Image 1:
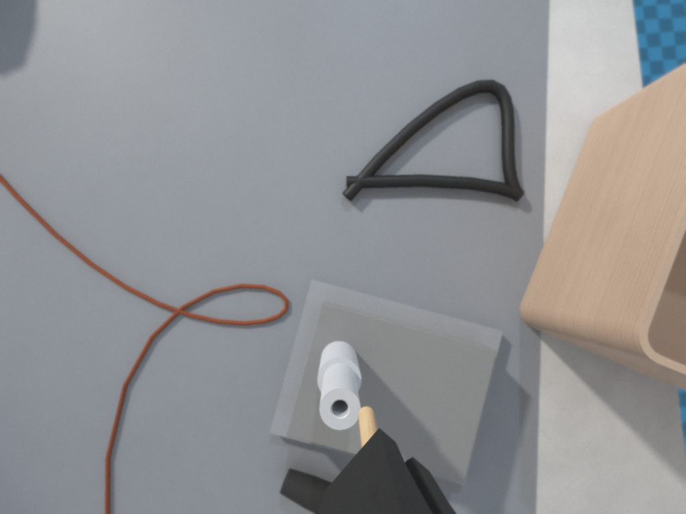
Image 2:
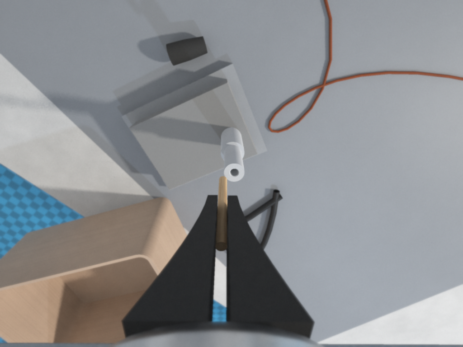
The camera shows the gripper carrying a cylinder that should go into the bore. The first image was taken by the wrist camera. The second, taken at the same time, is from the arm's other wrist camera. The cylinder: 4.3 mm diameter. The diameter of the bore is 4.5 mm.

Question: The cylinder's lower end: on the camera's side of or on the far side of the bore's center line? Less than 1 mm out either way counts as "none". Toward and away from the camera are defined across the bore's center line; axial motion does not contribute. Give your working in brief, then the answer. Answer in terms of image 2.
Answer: Image 2: tip at (223, 179), bore at (234, 172)
Image 1: tip at (366, 414), bore at (340, 409)
Let g be the gap along the axis, d the offset away from image 2's camera, and s the offset to the right in image 2
s ≈ -6.3 mm
In image 2 it looks 3.3 mm out along the axis: 0.46 g + 0.88 d + 0.04 s = 3.3
In image 1 it looks 1.6 mm out along the axis: 0.34 g - 0.74 d - 0.58 s = 1.6
Solving: g = 1.3 mm, d = 3.4 mm
Answer: Far side
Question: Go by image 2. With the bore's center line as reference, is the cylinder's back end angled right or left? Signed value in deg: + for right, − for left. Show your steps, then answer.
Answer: Tip at (223, 179)
50 mm back along its center line: (221, 241)
If it were straight, that would be at (223, 245)
The difference has a component of 1.3 px left
At about 2.72 px/mm, that's 1.3 / 2.72 = 0.5 mm
Its back end leans asin(0.5 / 50) = 1° that way, so its tip points right
Answer: -1
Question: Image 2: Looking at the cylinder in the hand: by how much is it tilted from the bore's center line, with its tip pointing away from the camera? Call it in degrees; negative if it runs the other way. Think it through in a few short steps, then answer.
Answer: If it were straight, the cylinder would be seen about 29° from end-on
It's seen about 27° from end-on
Its back end leans 29 - 27 = 2° towards the camera, so its tip points away from the camera
Answer: 2
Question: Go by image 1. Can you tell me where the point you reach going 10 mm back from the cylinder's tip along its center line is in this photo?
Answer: (368, 432)
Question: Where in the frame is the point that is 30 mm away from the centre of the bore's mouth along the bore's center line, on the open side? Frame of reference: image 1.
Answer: (341, 467)
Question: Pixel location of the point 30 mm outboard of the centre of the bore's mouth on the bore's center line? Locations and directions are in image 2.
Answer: (236, 204)
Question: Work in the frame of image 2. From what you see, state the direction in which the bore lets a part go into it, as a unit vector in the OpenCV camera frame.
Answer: [-0.03, -0.47, 0.88]
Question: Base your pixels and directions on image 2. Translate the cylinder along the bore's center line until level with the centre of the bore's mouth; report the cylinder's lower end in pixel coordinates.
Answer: (223, 178)
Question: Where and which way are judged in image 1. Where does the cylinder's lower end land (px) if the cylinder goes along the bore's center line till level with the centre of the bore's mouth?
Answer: (365, 412)
